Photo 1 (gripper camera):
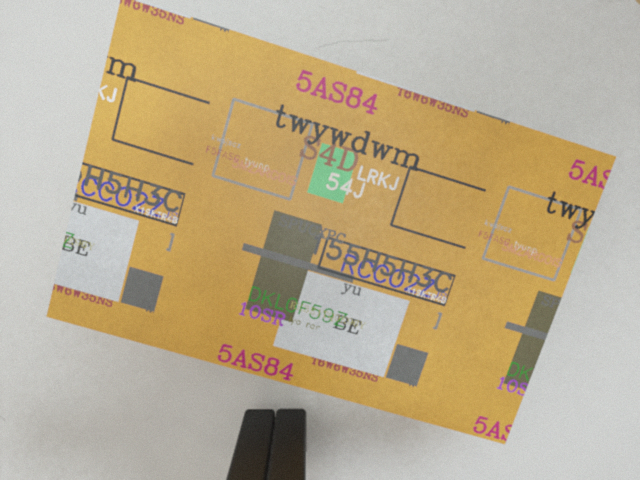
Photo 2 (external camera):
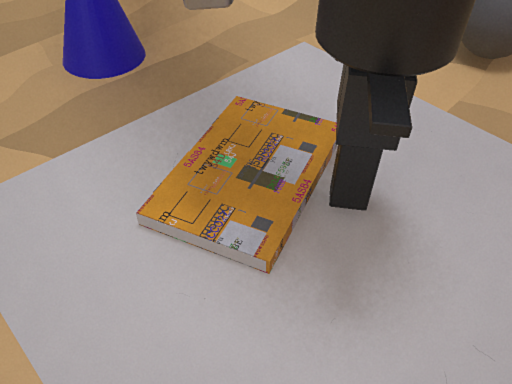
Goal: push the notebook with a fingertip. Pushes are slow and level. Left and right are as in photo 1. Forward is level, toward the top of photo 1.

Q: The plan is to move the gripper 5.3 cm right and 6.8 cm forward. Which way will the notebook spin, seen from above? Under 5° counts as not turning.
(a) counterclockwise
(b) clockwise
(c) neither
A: a

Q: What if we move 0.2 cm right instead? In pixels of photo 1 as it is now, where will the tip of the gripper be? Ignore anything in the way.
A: (281, 443)
